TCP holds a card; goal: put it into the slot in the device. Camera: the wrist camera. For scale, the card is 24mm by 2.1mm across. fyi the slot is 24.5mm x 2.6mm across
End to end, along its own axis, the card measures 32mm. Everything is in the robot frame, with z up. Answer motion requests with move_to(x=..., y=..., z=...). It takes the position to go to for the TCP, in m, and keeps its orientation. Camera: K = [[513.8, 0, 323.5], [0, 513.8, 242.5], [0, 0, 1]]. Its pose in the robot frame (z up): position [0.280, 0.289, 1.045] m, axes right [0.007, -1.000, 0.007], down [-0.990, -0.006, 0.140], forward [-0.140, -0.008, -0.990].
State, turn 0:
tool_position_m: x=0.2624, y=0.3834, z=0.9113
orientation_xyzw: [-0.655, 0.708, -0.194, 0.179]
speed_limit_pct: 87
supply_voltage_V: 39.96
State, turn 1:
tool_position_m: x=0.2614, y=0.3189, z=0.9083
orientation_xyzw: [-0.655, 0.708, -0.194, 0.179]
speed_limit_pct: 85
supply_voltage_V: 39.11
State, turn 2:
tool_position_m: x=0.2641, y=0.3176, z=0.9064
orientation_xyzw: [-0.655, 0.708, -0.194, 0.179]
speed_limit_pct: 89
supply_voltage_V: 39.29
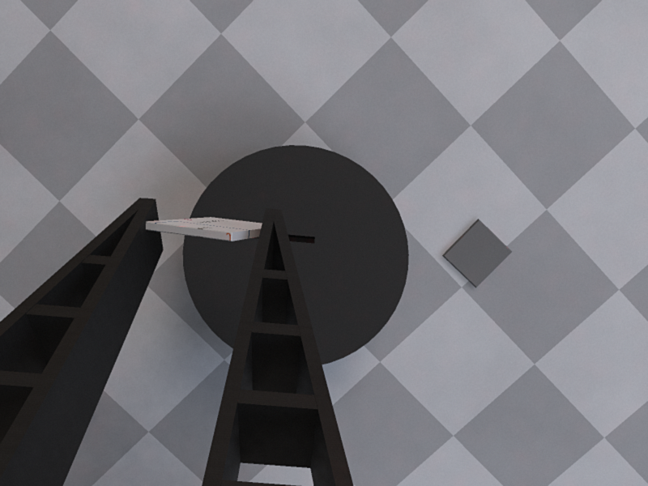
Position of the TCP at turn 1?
x=0.2614, y=0.3189, z=0.9083

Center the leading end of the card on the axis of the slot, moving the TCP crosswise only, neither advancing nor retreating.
move_to(x=0.2553, y=0.3096, z=0.9064)

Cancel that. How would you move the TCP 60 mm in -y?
move_to(x=0.2641, y=0.2576, z=0.9064)

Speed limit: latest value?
89%
